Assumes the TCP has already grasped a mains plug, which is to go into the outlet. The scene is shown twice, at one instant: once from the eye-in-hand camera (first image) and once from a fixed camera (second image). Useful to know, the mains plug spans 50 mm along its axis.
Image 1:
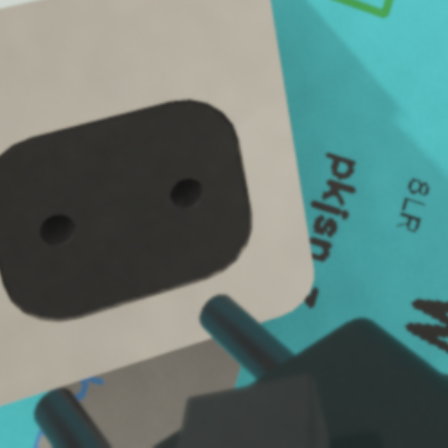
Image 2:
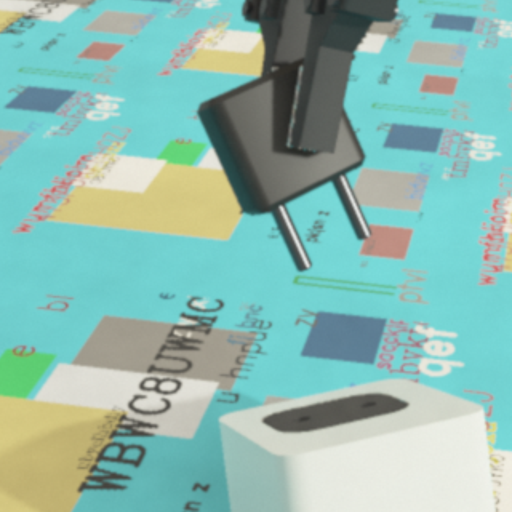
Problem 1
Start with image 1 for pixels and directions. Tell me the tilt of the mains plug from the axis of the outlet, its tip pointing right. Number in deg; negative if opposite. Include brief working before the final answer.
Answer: Tip at (137, 355)
10 mm back along its center line: (183, 408)
If it were straight, that would be at (153, 416)
The difference has a component of 31.3 px right
At about 10.82 px/mm, that's 31.3 / 10.82 = 2.9 mm
Its tail end leans asin(2.9 / 10) = 17° that way, so its tip points left
So: -17
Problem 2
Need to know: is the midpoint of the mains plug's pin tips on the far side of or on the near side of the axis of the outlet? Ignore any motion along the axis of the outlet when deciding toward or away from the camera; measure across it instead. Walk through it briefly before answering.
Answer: Image 1: tip at (137, 355), outlet at (123, 211)
Image 2: tip at (335, 253), outlet at (334, 411)
Let g be the gap along the axis, d the offset away from image 1's camera, and s the offset to the right in image 1
s ≈ -3.3 mm
In image 1 it looks 14.4 mm out along the axis: 0.46 g + 0.89 d + 0.02 s = 14.4
In image 2 it looks 40.9 mm out along the axis: 0.97 g + 0.21 d - 0.09 s = 40.9
Solving: g = 43.2 mm, d = -6.1 mm
So: Near side
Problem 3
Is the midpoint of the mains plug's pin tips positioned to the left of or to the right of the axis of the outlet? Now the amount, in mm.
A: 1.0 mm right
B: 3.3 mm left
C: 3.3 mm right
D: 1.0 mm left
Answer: B
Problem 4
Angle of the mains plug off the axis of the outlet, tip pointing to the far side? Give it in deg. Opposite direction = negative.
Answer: -4
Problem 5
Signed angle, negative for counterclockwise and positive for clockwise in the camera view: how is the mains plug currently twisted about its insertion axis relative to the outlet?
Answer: -3°
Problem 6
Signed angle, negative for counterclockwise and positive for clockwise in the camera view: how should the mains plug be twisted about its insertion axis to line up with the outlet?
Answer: 3°
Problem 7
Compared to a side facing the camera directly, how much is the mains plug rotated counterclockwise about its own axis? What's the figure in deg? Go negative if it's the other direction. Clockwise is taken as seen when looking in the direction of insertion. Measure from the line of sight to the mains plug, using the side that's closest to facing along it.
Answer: -19
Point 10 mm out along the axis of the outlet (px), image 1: (134, 244)
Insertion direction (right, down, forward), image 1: [-0.31, -0.26, 0.91]
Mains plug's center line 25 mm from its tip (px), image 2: (297, 167)
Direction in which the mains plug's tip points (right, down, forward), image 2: [0.40, 0.91, 0.13]
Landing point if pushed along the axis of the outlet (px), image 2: (355, 412)
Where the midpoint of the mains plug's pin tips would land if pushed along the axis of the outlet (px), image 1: (90, 181)
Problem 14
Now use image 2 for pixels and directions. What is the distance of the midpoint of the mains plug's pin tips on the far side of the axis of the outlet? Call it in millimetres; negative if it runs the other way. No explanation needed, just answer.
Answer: -4.5
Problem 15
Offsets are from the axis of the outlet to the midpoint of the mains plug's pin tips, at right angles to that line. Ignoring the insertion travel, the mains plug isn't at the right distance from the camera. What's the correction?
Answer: Move it farther from the camera.
